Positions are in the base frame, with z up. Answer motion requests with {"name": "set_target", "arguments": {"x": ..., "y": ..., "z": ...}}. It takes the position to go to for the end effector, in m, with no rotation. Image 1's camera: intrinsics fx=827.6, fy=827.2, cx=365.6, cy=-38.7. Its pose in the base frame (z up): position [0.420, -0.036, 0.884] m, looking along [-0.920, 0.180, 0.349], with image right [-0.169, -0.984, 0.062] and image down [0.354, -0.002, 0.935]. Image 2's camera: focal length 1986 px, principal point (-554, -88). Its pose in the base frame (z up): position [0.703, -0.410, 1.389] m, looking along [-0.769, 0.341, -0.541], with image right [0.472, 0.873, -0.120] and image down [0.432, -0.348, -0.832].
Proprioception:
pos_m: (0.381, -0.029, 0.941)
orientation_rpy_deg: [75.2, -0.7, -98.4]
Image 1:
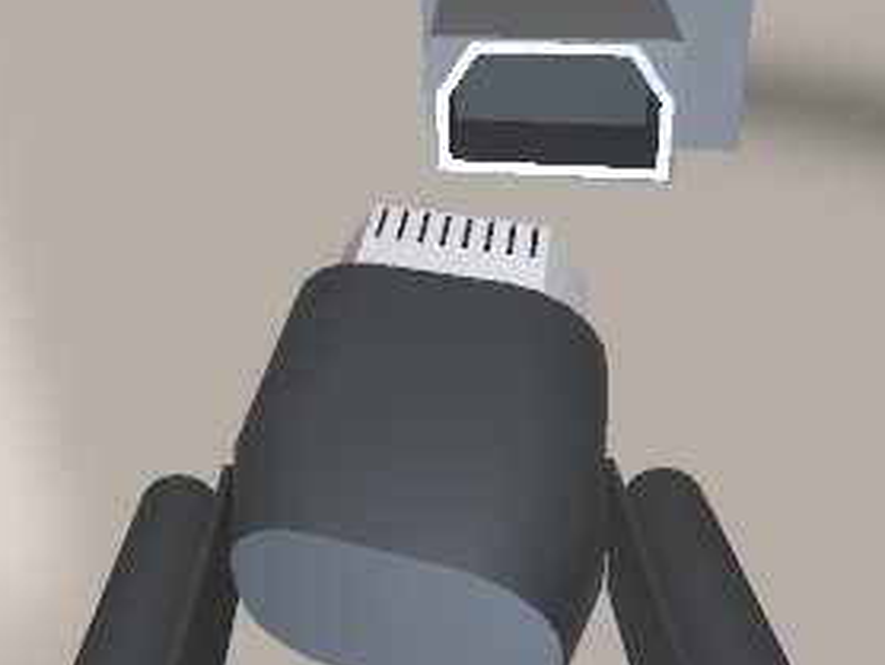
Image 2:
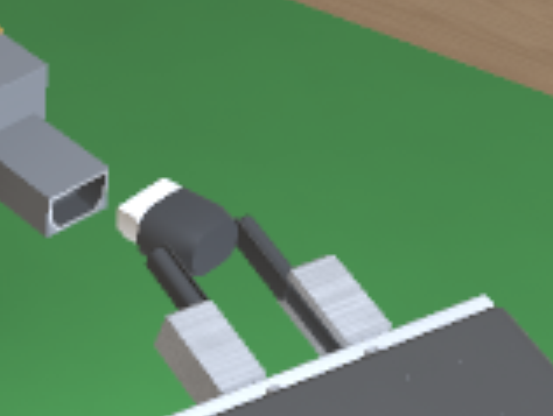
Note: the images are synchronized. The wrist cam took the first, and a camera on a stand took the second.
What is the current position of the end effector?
(0.381, -0.029, 0.941)
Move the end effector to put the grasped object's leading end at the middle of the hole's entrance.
{"name": "set_target", "arguments": {"x": 0.363, "y": -0.038, "z": 0.935}}
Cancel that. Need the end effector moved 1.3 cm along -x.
{"name": "set_target", "arguments": {"x": 0.368, "y": -0.029, "z": 0.941}}
